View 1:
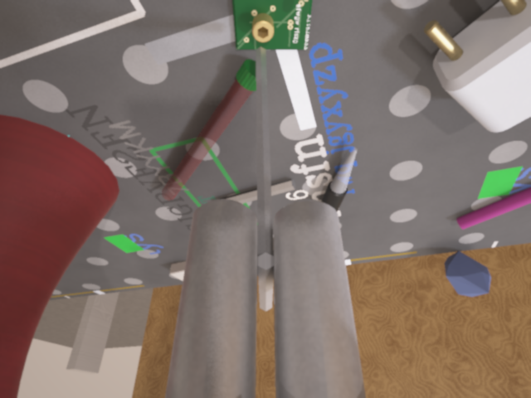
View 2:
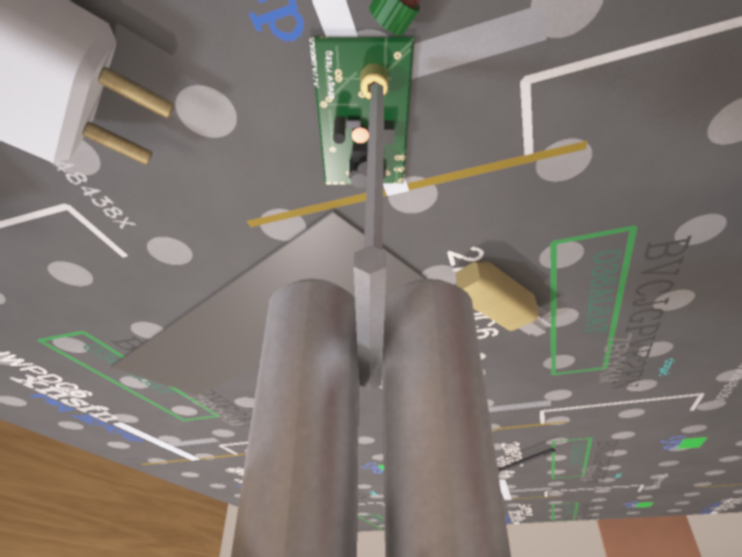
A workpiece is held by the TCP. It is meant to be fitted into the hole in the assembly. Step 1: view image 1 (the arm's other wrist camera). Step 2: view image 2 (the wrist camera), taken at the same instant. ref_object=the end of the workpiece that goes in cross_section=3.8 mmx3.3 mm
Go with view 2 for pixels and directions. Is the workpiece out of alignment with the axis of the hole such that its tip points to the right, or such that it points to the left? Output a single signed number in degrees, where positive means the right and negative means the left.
1
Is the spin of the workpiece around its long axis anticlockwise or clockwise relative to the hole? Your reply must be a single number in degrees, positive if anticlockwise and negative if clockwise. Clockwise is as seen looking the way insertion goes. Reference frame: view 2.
0
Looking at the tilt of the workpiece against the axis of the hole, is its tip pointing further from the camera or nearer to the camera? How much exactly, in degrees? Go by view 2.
0 degrees
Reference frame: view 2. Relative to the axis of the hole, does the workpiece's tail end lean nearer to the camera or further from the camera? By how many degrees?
0 degrees
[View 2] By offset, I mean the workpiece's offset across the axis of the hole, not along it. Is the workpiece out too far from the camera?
No
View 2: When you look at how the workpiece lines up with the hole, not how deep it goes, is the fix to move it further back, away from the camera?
Yes
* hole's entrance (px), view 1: [262, 32]
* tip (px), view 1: [260, 51]
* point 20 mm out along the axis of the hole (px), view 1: [262, 68]
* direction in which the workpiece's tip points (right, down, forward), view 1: [-0.02, -0.82, 0.57]
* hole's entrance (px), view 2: [374, 88]
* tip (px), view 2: [377, 88]
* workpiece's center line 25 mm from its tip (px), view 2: [375, 154]
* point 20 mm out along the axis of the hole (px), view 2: [374, 135]
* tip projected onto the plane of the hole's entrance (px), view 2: [377, 76]
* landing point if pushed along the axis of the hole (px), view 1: [261, 42]
